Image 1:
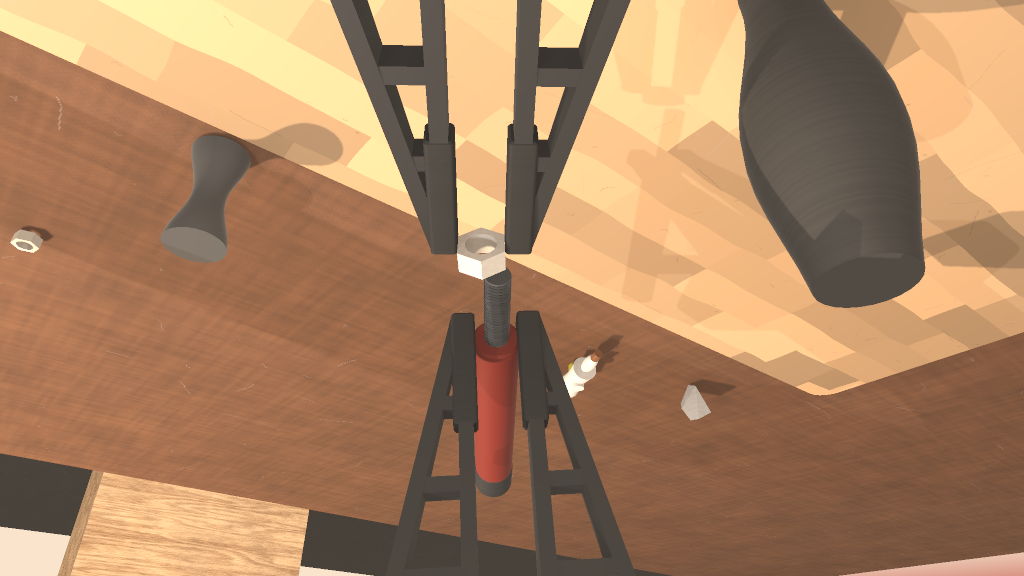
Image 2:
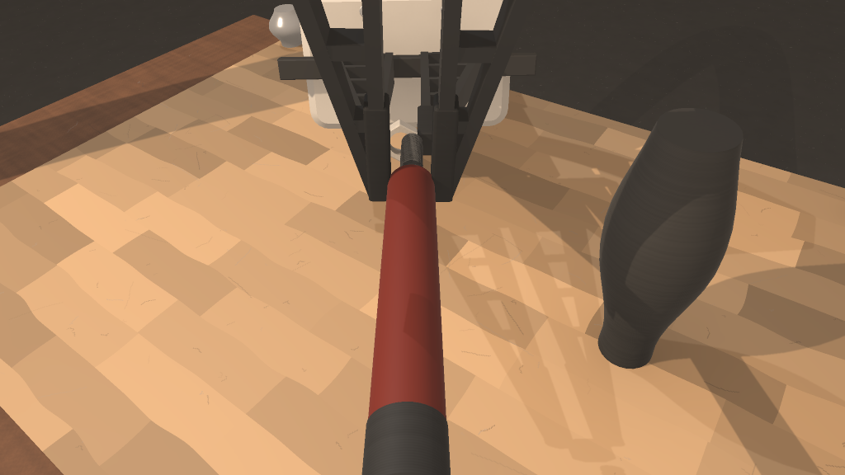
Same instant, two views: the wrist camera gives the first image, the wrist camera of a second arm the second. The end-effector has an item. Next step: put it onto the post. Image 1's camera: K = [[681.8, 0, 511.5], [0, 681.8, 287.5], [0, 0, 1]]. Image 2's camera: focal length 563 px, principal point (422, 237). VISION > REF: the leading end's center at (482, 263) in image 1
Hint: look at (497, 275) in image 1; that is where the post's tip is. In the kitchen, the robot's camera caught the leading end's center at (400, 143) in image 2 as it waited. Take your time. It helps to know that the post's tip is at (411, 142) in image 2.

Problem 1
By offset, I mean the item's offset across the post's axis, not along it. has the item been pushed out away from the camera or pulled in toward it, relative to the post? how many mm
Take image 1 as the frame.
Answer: pushed out away from the camera, 1 mm

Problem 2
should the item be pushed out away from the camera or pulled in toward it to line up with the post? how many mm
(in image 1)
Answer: pulled in toward the camera, 1 mm

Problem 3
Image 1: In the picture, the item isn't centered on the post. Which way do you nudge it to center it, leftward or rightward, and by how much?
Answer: Rightward, 3 mm

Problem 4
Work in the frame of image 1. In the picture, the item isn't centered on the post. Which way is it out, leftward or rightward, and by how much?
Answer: Leftward, 3 mm

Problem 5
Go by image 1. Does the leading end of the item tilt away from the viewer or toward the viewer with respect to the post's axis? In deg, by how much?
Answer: Toward, 8 deg

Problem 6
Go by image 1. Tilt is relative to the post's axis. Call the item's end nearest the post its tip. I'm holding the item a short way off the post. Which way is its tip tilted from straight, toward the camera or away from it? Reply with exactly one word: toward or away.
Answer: toward
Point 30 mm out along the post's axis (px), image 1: (500, 163)
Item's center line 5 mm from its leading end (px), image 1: (481, 244)
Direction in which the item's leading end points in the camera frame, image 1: [0.03, 0.74, 0.68]
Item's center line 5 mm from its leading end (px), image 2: (400, 138)
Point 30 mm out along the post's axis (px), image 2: (412, 100)
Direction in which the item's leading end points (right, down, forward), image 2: [0.06, 0.47, -0.88]
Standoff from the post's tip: 2 mm
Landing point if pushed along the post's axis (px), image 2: (400, 147)
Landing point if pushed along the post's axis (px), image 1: (482, 269)

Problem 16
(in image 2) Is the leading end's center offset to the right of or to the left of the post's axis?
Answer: Left

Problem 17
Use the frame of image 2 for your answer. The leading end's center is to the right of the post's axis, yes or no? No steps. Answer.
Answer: No

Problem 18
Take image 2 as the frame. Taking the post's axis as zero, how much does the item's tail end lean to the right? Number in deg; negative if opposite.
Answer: -3

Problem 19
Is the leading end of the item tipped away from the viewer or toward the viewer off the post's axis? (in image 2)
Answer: Toward

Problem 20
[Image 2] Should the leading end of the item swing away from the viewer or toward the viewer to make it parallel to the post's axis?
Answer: Away
